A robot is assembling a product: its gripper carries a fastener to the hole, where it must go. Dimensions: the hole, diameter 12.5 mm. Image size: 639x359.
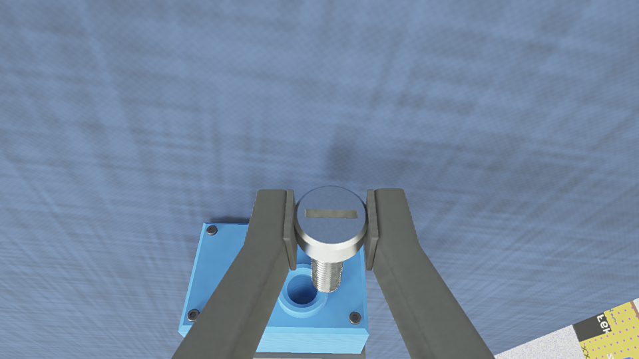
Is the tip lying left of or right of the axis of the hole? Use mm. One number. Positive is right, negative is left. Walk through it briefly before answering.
Tip at [326, 279], hole at [302, 287]
Gap along the axis ≈ 0.2 mm
Pushed straight in, it lands at [326, 279]
Its miss has a component of 23.9 px right
Scale that way ≈ 2.49 px/mm
Offset = 23.9 / 2.49 = 9.6 mm
Answer: 9.6
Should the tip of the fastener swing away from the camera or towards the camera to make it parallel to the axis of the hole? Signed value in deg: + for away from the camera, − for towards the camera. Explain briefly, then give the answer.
If it were straight, the fastener would be seen about 22° from end-on
It's seen about 23° from end-on
Its back end leans 23 - 22 = 1° away from the camera, so its tip points towards the camera
Answer: 1
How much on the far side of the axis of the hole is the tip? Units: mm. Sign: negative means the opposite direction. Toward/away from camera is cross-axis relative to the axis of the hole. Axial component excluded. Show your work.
Tip at [326, 279], hole at [302, 287]
Gap along the axis ≈ 0.2 mm
Pushed straight in, it lands at [326, 279]
Its miss has a component of 7.8 px away from the camera
Scale that way ≈ 2.41 px/mm
Offset = 7.8 / 2.41 = 3.2 mm
Answer: 3.2
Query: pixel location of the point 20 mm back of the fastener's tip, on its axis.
[328, 257]
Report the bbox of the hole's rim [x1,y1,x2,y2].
[286, 272, 317, 302]
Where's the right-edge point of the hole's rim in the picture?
[317, 287]
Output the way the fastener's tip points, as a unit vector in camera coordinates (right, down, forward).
[-0.01, 0.61, 0.79]
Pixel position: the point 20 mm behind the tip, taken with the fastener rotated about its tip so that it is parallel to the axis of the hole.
[328, 258]
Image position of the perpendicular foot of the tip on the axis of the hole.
[302, 286]
